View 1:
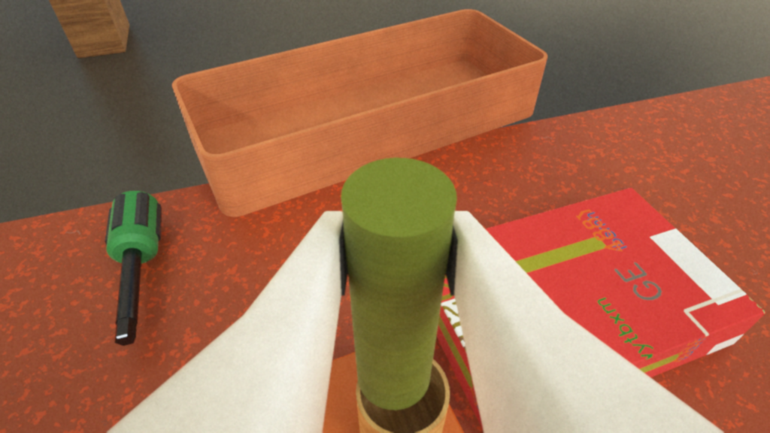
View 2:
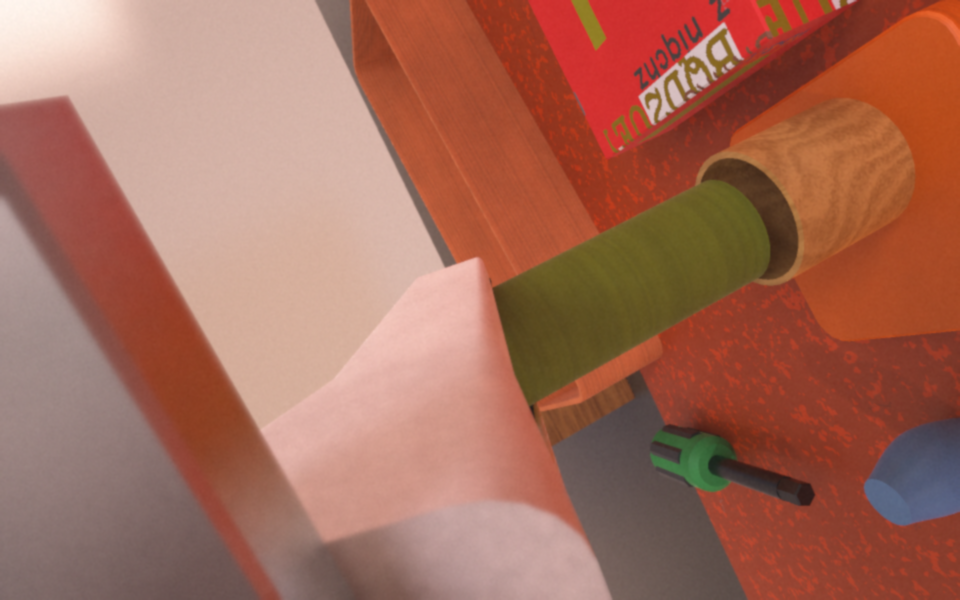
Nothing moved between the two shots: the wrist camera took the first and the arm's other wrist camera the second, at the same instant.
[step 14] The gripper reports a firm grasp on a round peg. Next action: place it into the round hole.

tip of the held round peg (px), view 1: [393, 373]
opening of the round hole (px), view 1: [402, 390]
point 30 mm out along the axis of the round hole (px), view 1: [405, 349]
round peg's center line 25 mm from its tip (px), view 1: [394, 339]
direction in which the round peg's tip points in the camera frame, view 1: [0.00, 0.70, 0.72]
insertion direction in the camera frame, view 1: [0.00, 0.70, 0.72]
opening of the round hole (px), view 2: [744, 220]
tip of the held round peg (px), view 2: [727, 231]
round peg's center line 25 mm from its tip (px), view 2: [644, 275]
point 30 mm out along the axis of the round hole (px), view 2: [641, 274]
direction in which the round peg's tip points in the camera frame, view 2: [0.87, -0.44, 0.24]
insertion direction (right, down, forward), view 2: [0.87, -0.44, 0.23]
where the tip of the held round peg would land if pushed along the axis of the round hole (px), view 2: [730, 229]
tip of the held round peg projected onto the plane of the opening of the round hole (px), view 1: [393, 374]
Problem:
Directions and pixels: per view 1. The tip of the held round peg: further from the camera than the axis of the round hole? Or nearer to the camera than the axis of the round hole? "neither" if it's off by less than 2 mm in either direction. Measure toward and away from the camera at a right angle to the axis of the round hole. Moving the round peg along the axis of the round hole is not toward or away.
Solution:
further
